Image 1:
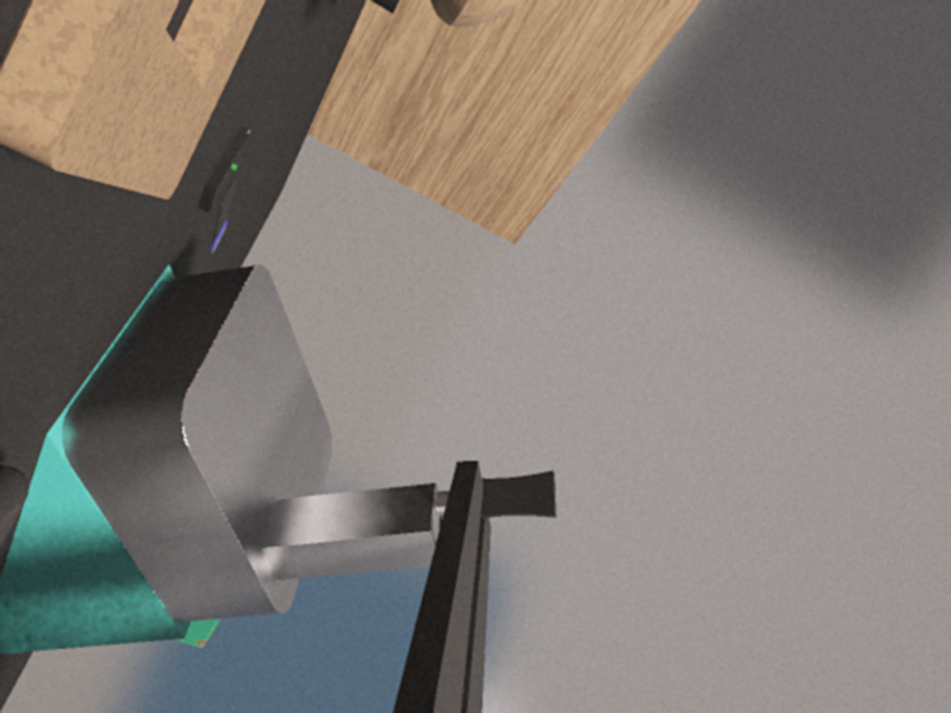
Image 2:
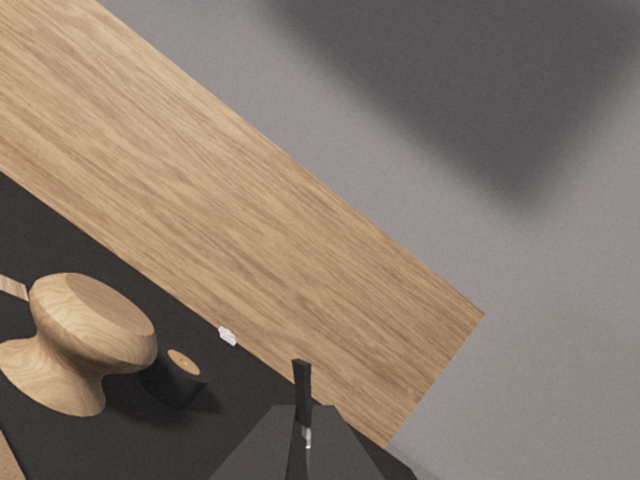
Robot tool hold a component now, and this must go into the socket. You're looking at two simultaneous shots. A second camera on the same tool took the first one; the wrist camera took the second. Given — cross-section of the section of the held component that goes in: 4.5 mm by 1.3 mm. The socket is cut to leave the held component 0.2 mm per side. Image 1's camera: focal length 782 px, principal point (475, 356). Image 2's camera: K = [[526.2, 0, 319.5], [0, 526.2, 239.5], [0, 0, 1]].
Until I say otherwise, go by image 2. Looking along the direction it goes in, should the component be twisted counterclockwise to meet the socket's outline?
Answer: No.
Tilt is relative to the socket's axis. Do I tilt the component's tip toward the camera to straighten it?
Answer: Yes.
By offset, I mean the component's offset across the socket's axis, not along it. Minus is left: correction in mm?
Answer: 5.4 mm
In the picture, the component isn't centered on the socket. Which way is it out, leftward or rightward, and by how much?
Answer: Leftward, 5.4 mm
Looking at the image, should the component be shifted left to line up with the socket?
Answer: No
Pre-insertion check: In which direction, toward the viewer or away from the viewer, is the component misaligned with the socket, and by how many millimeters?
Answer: Away from the viewer, 1.4 mm
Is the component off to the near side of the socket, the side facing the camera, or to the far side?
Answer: far
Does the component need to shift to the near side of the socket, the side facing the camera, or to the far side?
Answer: near
